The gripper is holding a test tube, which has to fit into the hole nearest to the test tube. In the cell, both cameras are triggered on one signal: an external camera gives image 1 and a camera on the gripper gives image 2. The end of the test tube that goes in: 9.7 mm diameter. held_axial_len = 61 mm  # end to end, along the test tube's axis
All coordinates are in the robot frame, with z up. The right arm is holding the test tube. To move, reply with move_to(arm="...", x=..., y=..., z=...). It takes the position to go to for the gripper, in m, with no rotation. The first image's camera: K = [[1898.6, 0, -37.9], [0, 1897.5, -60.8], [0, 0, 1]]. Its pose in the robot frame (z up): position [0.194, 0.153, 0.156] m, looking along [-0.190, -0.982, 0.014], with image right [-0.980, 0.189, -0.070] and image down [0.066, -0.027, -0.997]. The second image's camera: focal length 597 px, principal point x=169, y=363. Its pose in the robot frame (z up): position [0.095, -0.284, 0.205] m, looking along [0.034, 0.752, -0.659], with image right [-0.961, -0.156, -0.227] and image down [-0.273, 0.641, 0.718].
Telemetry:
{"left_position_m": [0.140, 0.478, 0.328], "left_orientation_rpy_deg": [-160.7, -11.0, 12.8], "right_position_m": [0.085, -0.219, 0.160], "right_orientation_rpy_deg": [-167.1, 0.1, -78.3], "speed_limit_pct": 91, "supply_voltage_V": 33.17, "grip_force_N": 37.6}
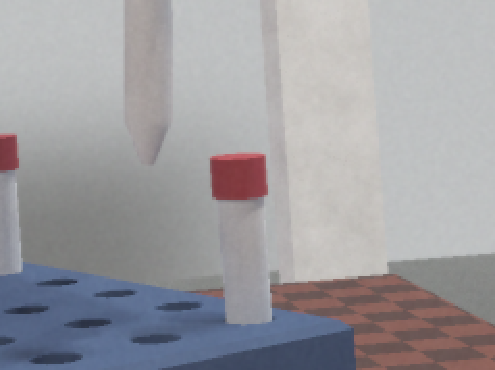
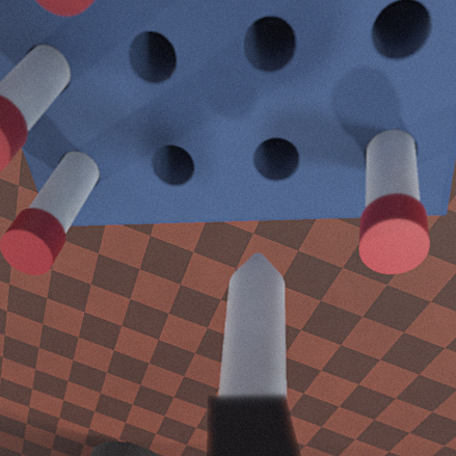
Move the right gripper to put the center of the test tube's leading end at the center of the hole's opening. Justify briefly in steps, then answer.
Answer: Now at [0.085, -0.219, 0.160]
Move by [0.001, -0.001, -0.035]
x: 0.085 + 0.001 = 0.086
y: -0.219 - 0.001 = -0.220
z: 0.160 - 0.035 = 0.125
Answer: move_to(arm="right", x=0.086, y=-0.220, z=0.125)
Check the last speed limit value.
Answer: 91%
